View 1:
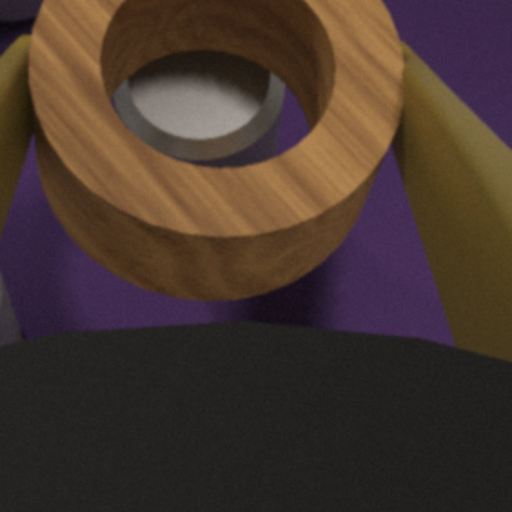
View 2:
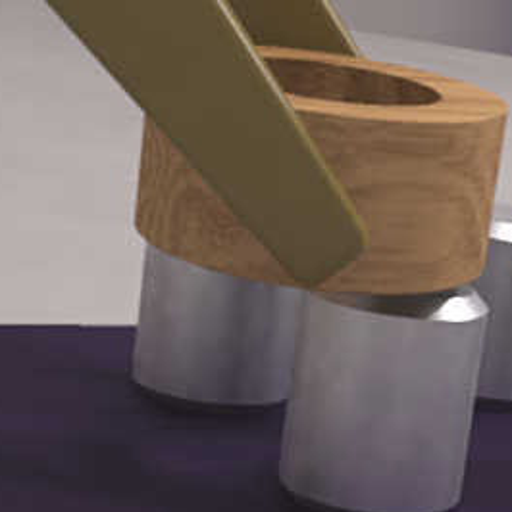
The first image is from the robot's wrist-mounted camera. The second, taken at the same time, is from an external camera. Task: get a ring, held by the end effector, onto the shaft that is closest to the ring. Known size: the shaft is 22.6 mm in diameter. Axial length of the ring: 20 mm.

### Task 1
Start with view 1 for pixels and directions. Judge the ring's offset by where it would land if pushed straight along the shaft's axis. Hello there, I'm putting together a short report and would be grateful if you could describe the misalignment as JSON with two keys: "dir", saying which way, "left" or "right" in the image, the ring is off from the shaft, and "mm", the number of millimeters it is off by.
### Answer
{"dir": "right", "mm": 1.0}

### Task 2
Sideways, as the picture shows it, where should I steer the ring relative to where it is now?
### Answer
Further left

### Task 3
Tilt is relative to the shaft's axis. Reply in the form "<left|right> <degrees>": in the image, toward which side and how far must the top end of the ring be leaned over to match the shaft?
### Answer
left 4

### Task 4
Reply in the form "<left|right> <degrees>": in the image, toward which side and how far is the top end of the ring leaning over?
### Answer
right 4

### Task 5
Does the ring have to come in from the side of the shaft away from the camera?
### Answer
No
